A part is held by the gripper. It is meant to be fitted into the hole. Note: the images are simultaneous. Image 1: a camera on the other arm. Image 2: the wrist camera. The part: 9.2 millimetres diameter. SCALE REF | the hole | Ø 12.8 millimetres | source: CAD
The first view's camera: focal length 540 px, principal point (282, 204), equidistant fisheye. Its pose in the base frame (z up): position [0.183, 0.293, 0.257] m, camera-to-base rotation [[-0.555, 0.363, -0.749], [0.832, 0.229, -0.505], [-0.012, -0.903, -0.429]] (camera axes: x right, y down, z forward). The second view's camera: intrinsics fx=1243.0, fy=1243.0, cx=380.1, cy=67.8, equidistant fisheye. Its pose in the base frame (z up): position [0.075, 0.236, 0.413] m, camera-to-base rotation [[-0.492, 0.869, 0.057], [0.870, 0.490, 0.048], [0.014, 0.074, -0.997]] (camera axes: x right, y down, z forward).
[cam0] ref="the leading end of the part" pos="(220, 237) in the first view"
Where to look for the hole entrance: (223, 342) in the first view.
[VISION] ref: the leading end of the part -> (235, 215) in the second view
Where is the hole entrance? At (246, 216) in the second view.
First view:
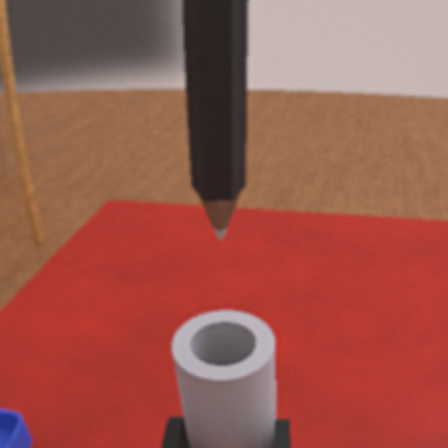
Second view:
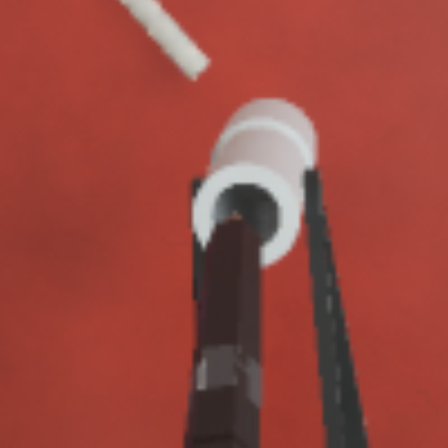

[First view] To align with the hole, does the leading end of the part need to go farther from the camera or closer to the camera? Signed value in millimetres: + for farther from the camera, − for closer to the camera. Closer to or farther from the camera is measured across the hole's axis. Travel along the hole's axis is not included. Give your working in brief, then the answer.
The first view: leading end at (220, 237), hole at (223, 342)
The second view: leading end at (235, 215), hole at (246, 216)
Let g be the gap along the axis, d the offset away from the first view's camera, and s the offset to the right in the first view
s ≈ 1.0 mm
In the first view it looks 18.6 mm out along the axis: 0.74 g + 0.67 d = 18.6
In the second view it looks 0.4 mm out along the axis: 0.24 g - 0.83 d - 0.49 s = 0.4
Solving: g = 20.7 mm, d = 4.9 mm
=> -4.9

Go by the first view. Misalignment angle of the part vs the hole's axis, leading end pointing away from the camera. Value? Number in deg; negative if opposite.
10
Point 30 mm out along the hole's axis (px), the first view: (212, 204)
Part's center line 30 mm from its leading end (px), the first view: (216, 82)
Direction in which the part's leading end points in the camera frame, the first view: [-0.04, 0.79, 0.61]
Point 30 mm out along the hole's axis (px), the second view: (232, 260)
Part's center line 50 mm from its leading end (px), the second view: (226, 365)
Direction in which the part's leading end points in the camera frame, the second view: [-0.08, -0.28, 0.96]
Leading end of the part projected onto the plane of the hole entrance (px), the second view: (245, 189)
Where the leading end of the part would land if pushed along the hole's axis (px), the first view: (226, 325)
